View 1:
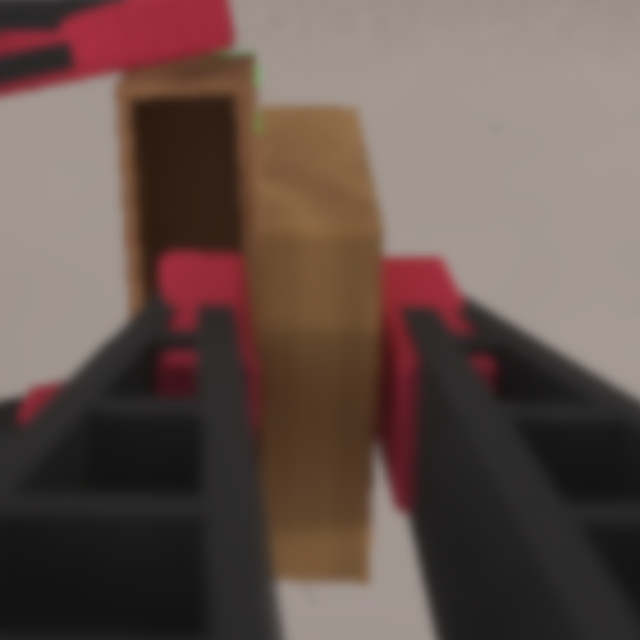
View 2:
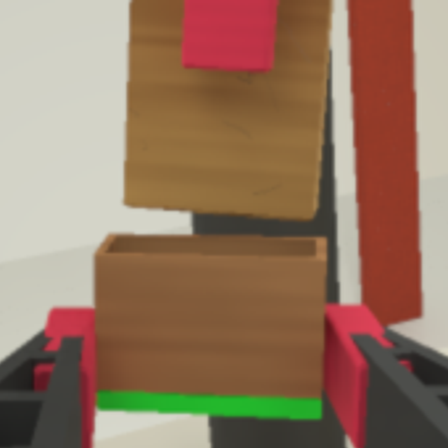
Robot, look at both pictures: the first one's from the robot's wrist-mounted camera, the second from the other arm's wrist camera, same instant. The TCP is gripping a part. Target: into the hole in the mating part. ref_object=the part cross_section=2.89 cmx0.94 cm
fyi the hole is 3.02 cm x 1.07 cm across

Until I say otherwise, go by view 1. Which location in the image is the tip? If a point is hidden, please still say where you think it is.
[304, 246]
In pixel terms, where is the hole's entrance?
[190, 242]
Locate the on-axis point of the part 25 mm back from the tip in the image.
[309, 317]
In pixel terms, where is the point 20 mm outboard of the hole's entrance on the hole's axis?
[176, 286]
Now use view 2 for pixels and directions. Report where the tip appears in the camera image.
[220, 209]
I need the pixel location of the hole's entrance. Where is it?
[212, 246]
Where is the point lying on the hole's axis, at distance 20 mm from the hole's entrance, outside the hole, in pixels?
[213, 108]
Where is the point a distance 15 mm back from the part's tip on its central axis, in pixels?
[226, 111]
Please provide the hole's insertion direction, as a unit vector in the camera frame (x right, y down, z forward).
[0.01, 0.95, 0.30]
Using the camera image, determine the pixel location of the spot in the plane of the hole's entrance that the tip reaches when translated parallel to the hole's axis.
[220, 228]
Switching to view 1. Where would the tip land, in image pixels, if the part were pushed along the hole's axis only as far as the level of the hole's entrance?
[305, 240]
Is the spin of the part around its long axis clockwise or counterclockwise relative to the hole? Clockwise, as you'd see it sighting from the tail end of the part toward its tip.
clockwise
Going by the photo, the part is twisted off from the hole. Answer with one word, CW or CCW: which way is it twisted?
CW
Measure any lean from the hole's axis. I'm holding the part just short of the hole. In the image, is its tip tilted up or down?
Up
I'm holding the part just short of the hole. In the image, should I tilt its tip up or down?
Down
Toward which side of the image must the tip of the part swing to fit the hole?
Right
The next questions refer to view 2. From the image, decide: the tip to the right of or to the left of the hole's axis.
right
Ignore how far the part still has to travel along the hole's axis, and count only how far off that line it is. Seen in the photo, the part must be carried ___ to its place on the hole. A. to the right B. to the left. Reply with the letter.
B
